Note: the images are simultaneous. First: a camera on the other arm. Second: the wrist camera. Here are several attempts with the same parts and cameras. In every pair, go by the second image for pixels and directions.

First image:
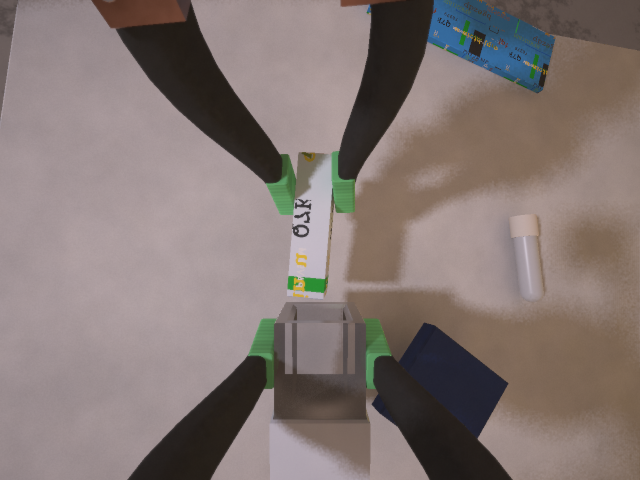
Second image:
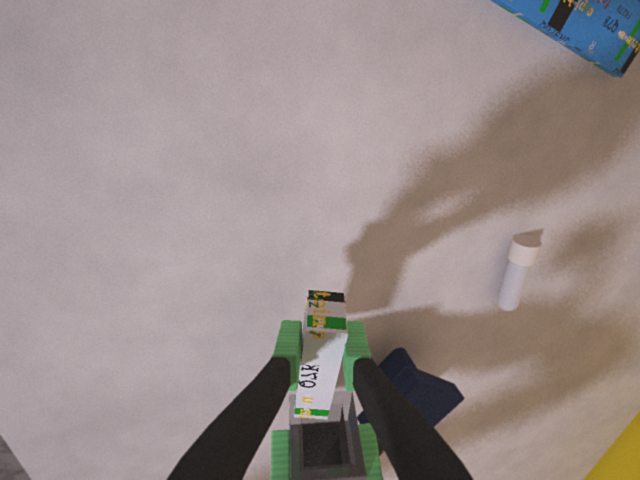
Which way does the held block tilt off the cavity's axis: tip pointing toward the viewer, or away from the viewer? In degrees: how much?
1.5 degrees toward
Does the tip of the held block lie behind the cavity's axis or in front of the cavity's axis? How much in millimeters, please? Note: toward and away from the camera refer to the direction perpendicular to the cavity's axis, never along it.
15 mm behind
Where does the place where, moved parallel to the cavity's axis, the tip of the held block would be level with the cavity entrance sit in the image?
[311, 401]
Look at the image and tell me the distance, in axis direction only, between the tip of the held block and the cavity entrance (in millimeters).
5

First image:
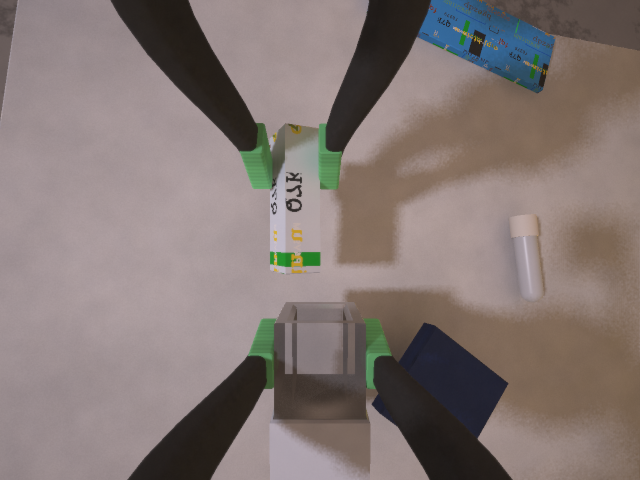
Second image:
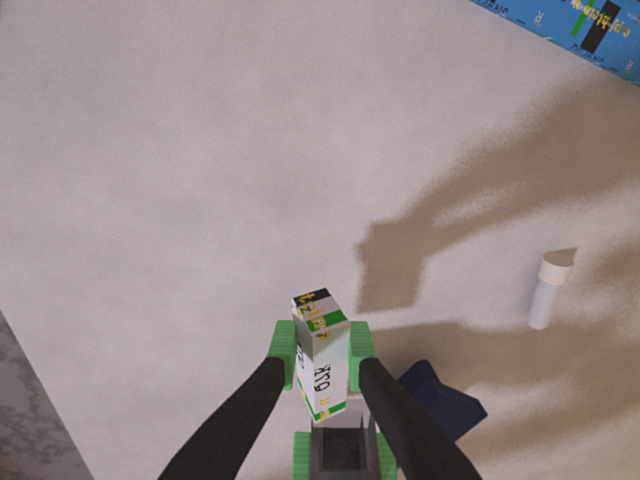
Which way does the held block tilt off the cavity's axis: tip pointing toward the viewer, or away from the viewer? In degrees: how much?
1.4 degrees toward
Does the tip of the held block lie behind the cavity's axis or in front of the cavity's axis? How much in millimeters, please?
12 mm behind
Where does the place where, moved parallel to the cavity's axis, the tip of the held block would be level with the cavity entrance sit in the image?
[320, 412]
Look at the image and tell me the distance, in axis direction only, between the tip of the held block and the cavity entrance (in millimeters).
16

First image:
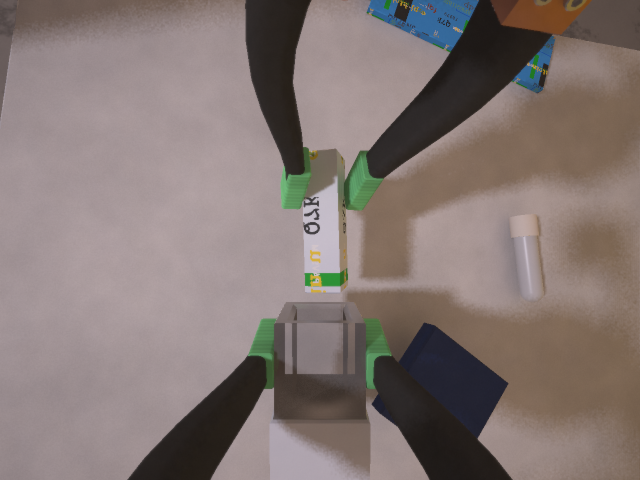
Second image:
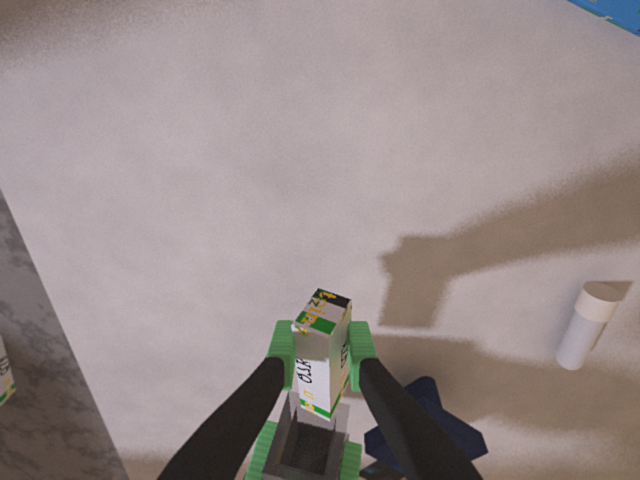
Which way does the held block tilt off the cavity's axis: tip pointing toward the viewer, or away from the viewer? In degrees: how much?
0.3 degrees toward
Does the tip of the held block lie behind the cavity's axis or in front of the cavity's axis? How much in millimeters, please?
18 mm behind
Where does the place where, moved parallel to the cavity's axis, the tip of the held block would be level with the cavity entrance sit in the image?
[325, 401]
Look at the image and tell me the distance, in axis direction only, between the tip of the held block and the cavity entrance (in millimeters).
7

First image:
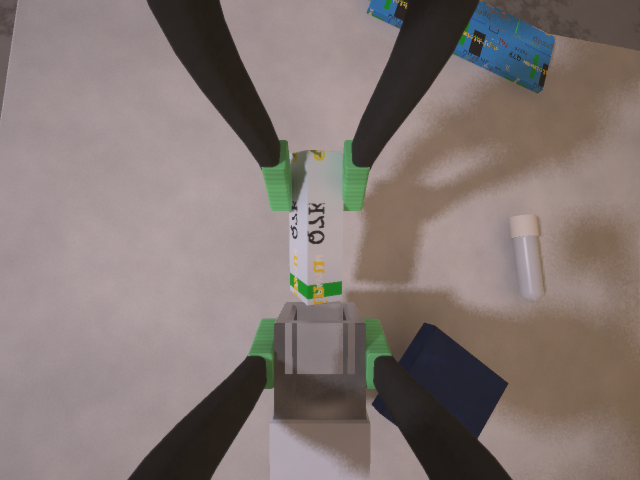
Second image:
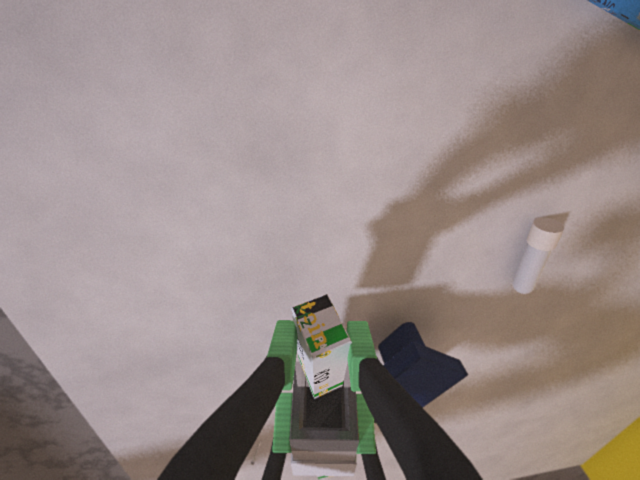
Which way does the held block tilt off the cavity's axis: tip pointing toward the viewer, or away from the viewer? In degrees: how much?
9.2 degrees away
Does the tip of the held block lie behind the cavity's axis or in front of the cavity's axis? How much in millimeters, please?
12 mm behind
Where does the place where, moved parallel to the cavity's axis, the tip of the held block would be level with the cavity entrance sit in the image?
[320, 375]
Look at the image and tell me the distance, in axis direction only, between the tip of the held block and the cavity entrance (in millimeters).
5
